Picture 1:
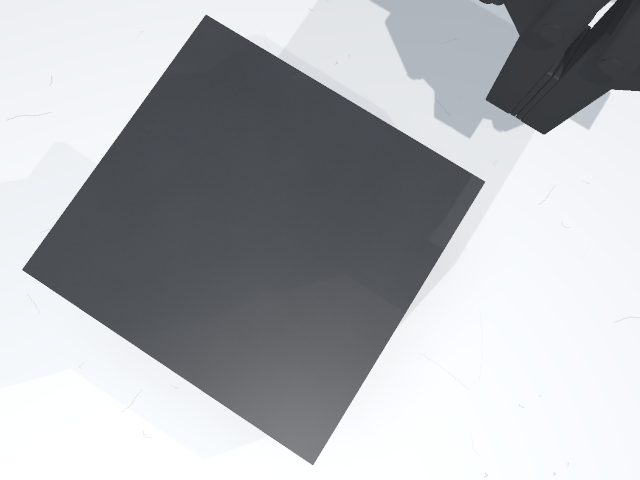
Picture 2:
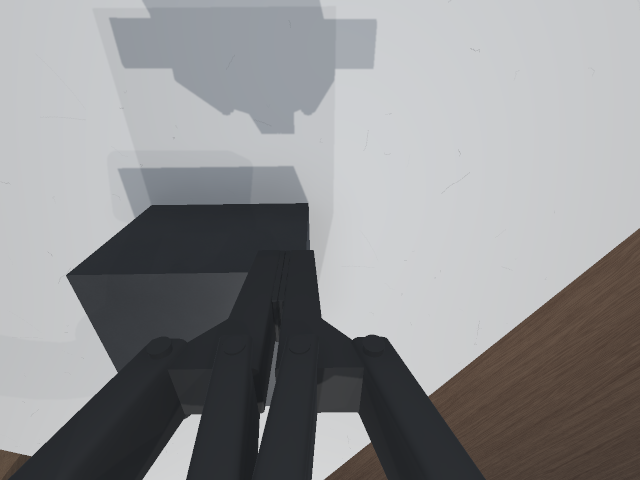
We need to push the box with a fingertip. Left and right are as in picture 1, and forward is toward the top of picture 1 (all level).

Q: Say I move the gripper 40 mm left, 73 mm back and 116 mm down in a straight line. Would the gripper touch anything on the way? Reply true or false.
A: true
